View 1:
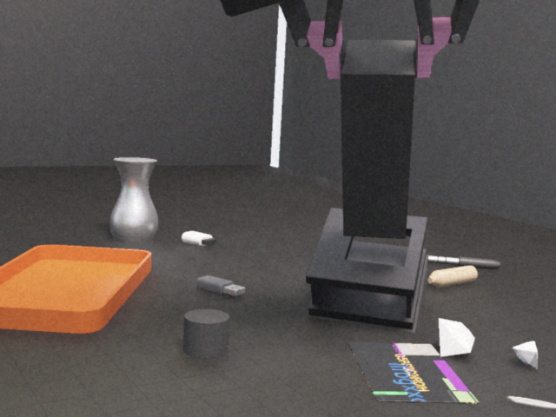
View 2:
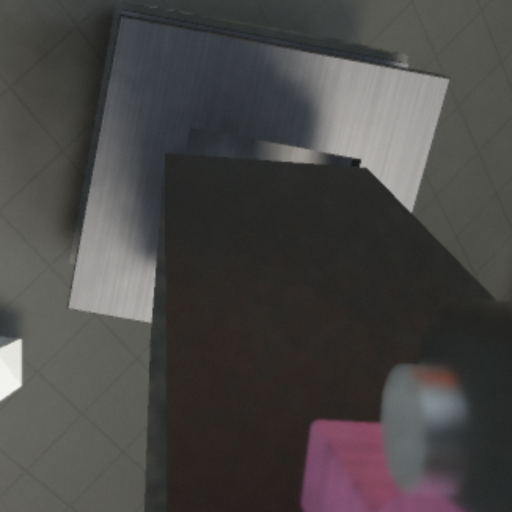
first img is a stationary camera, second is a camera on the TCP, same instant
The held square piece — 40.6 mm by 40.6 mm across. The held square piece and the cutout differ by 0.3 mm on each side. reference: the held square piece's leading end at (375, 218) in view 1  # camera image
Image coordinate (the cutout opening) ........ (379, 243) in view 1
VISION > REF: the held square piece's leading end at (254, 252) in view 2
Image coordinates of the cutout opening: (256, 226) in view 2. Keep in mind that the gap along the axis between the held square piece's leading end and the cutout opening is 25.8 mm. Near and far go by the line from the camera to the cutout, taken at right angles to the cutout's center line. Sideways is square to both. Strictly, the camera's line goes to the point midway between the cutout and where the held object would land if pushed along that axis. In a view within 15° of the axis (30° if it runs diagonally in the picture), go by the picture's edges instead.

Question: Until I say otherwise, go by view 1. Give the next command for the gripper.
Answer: Twist the held square piece 7° clockwise, as seen from its rear end. Move the held square piece 2.1 mm right and 4.3 mm farther from the camera. Then push it straight in.
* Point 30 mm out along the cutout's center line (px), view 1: (378, 210)
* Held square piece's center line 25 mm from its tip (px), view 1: (376, 189)
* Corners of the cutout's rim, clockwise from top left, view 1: (355, 222), (412, 228), (404, 266), (344, 259)
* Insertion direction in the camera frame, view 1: [0.09, 0.80, 0.60]
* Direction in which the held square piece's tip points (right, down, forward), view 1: [0.07, 0.78, 0.63]
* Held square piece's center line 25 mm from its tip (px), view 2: (269, 300)
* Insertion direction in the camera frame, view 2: [0.01, -0.24, 0.97]
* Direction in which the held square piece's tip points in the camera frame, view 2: [0.05, -0.26, 0.96]
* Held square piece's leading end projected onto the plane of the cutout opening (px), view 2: (239, 217)
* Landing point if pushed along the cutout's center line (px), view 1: (376, 247)
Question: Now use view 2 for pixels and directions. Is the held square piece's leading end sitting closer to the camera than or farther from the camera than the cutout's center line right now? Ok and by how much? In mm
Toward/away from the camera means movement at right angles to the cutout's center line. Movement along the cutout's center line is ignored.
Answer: 3.8 mm closer
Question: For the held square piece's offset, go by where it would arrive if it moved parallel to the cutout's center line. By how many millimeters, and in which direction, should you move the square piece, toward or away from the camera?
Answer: 3.8 mm away from the camera
